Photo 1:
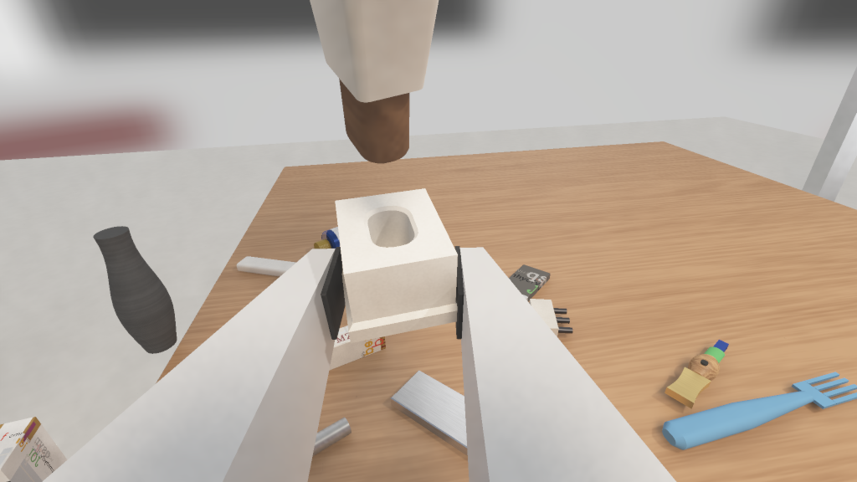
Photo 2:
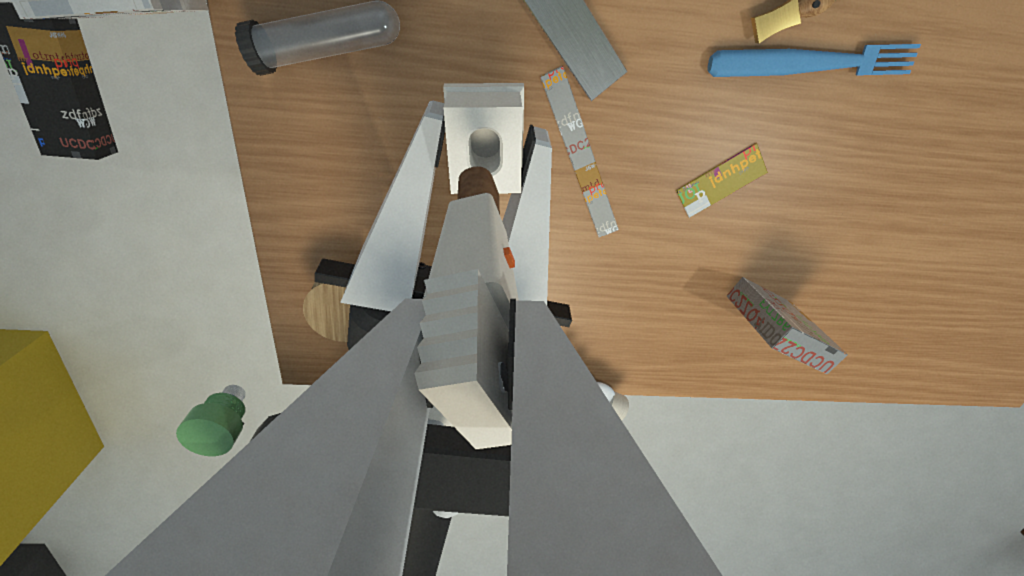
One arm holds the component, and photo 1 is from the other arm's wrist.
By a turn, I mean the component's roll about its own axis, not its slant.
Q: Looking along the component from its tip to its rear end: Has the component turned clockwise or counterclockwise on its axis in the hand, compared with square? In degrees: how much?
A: Clockwise, 15°
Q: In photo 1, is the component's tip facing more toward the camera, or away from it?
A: Away
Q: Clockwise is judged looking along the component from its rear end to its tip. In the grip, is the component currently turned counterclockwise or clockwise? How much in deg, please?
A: Counterclockwise, 15°
